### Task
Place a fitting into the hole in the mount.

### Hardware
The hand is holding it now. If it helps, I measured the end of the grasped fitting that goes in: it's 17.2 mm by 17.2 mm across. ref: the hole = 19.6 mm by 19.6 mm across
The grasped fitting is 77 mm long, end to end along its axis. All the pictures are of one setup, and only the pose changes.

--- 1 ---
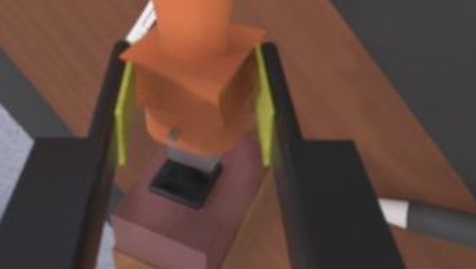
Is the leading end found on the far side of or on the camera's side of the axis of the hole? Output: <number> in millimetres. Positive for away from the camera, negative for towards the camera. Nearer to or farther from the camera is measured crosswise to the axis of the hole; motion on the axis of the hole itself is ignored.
-6

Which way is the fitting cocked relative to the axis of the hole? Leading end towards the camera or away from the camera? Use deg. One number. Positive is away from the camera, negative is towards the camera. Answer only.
-2

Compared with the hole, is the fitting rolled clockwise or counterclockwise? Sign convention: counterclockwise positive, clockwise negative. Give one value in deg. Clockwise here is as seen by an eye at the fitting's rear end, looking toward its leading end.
-1

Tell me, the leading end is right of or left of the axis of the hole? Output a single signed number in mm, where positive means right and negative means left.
+6

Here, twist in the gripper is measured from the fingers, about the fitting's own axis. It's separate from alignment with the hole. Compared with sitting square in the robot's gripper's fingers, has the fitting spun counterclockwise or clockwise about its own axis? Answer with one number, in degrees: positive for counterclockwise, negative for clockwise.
-27
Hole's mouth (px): [186, 175]

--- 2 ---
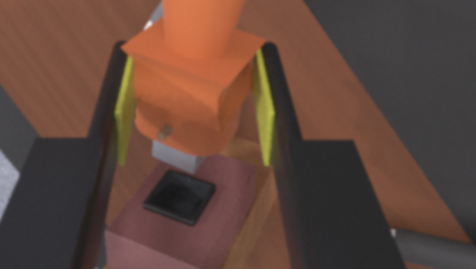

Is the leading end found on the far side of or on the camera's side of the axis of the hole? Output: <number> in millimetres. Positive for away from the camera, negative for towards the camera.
-7

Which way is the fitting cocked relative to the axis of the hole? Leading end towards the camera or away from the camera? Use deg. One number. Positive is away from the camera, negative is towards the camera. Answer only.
+2

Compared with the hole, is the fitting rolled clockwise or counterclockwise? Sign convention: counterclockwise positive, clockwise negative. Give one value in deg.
-1

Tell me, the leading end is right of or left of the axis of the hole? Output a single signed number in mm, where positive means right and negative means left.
+1

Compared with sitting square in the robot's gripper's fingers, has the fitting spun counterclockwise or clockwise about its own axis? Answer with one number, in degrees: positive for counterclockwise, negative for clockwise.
-26
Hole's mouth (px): [180, 193]

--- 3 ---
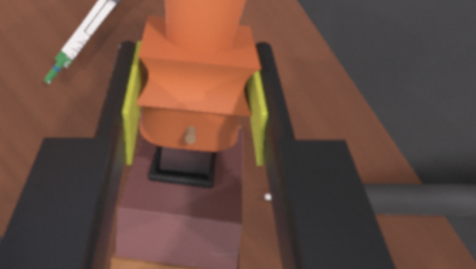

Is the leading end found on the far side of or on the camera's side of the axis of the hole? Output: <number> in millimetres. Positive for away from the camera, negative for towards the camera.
0

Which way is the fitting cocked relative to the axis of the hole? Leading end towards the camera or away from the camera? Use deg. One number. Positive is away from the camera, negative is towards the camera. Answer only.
+3

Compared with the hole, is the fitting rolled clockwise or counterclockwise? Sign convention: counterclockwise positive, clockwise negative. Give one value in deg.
+5

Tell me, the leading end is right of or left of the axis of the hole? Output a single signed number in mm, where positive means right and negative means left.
0

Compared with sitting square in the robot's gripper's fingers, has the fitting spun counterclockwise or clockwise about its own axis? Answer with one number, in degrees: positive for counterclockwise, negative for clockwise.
0
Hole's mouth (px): [184, 160]

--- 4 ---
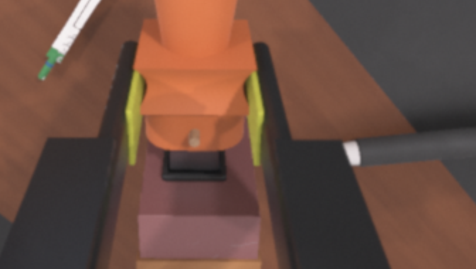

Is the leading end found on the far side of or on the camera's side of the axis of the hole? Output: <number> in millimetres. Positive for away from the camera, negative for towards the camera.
0

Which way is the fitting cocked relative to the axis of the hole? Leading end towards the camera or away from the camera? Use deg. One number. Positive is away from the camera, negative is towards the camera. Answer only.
0

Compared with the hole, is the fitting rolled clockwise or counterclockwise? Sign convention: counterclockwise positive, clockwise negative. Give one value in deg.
0

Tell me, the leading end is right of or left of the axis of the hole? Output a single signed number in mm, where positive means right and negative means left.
0

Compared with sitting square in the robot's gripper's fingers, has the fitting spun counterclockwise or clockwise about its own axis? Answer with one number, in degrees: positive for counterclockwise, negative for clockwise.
0
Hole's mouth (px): [194, 155]

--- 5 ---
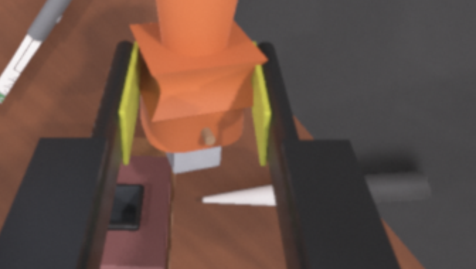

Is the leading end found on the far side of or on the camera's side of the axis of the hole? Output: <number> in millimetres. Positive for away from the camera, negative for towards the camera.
-5

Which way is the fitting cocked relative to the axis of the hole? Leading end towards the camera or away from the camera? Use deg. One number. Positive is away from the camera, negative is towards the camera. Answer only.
0

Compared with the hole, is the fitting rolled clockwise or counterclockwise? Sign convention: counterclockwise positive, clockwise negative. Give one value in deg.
+18

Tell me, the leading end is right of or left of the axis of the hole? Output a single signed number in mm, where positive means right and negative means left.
+29

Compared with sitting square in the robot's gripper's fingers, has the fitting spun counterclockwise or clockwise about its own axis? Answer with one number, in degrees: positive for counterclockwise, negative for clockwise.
+18
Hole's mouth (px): [112, 203]

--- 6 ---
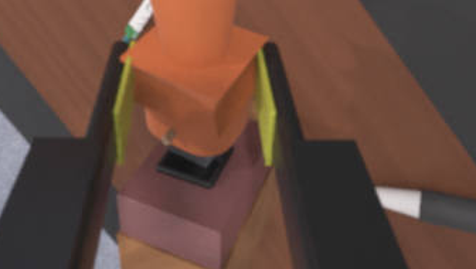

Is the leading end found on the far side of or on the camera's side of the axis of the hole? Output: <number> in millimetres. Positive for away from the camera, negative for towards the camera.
+2

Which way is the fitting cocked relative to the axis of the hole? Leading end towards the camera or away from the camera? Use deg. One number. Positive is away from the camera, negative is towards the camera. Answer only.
+8

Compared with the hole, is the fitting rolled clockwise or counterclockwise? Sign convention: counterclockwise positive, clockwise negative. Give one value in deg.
-7

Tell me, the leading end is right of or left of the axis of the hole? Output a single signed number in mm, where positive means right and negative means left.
+1

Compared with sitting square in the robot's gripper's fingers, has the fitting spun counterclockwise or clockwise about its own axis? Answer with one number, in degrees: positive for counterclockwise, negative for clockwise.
-31
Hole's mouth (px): [195, 155]

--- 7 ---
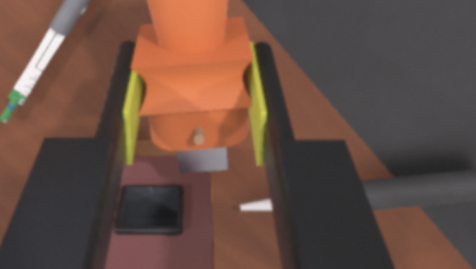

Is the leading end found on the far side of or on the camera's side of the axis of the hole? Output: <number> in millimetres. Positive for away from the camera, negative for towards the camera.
+11

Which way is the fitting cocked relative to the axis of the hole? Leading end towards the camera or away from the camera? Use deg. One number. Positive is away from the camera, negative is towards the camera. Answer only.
-1

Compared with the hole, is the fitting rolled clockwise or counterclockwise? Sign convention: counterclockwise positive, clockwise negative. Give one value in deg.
+1

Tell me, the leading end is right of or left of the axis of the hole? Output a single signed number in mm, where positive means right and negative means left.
+19

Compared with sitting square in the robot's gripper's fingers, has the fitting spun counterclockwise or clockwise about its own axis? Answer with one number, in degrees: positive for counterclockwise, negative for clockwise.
+1
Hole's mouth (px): [150, 205]

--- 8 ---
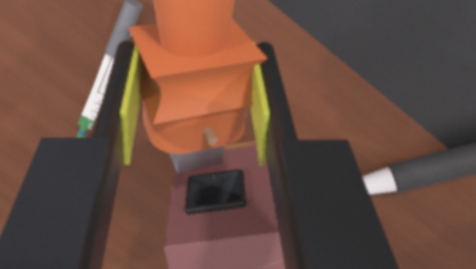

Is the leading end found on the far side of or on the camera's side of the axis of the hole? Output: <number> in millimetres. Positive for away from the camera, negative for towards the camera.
-6

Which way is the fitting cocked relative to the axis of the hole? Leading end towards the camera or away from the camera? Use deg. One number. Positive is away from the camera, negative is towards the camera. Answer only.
+11

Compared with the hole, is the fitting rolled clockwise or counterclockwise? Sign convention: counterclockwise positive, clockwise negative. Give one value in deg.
+19

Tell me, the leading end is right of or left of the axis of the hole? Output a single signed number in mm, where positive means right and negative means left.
-6

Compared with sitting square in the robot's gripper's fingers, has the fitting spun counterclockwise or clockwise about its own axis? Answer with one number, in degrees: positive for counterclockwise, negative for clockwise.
+18
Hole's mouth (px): [215, 188]
